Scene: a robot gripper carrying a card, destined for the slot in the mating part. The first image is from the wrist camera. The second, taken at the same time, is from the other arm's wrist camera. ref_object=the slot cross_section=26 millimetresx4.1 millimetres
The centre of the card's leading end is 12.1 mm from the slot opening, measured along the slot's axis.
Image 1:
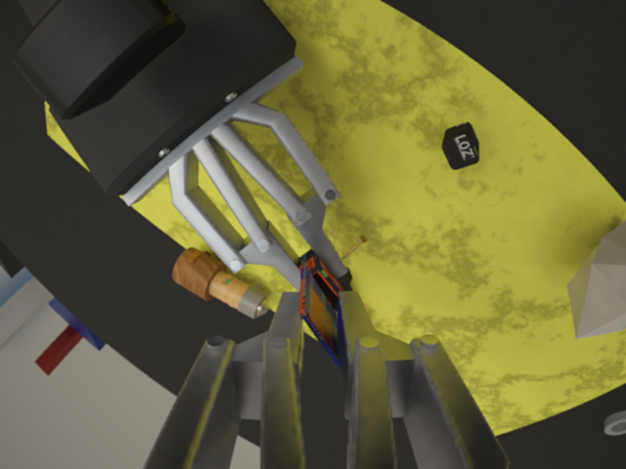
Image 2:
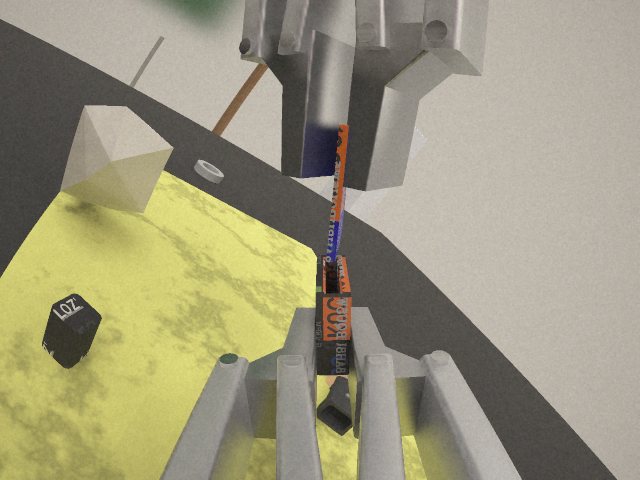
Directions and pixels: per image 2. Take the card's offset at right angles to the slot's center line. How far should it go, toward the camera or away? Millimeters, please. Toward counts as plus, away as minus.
-10.1 mm

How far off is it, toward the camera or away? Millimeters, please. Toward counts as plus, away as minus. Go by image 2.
+10.1 mm

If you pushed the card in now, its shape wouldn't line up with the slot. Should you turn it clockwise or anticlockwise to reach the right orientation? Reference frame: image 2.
Turn it anticlockwise.

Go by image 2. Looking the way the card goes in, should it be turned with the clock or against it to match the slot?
Against it

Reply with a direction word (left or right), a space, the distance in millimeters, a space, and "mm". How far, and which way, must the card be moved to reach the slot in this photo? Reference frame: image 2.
left 0.7 mm

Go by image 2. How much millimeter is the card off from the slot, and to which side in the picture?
0.7 mm to the right

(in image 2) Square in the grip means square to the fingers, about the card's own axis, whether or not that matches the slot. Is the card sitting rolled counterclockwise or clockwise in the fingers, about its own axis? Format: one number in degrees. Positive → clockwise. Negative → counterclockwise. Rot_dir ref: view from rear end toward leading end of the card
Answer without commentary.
-29.3

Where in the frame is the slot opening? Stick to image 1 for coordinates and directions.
(332, 298)

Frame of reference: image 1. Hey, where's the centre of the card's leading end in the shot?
(319, 292)

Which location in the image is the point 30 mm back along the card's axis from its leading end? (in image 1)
(321, 336)

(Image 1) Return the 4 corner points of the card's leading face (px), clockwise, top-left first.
(301, 268), (306, 265), (336, 314), (332, 316)

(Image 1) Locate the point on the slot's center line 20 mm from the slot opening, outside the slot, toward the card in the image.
(338, 319)

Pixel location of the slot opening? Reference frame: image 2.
(332, 273)

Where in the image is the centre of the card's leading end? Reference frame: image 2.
(334, 247)

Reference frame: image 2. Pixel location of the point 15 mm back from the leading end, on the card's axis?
(340, 192)

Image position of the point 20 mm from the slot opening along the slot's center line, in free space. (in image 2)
(332, 209)

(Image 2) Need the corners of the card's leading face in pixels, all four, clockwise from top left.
(334, 234), (341, 235), (334, 263), (325, 262)

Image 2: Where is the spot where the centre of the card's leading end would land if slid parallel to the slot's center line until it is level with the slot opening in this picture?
(334, 288)

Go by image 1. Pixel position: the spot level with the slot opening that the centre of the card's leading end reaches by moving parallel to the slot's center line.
(317, 281)
